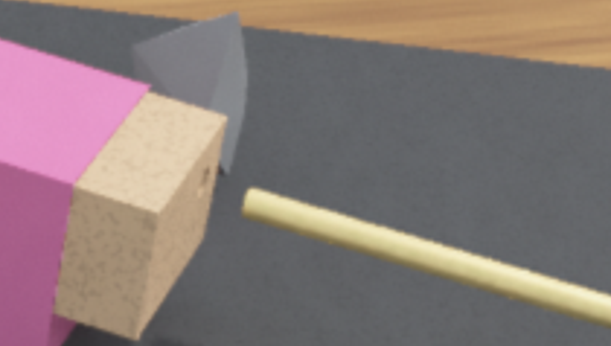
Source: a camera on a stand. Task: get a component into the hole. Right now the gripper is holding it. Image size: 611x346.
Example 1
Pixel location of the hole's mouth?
(203,182)
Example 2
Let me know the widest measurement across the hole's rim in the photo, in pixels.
32 px
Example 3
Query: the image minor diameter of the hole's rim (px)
6 px
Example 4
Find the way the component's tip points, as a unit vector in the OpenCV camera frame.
[-0.95, -0.29, 0.11]
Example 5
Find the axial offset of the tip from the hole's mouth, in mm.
10.0 mm
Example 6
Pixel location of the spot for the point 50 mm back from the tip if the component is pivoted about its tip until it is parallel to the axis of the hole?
(472,274)
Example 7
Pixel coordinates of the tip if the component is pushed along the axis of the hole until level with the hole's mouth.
(202,188)
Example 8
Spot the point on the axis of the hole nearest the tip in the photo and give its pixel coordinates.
(248,196)
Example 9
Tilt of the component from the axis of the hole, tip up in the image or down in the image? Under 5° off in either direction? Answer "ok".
ok
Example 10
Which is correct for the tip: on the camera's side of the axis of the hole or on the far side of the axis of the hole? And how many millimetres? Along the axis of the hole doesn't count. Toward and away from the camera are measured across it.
Hard to tell from this view: probably between 8.0 mm to the camera's side and 6.0 mm to the far side. I'd look again from closer, or from another side.
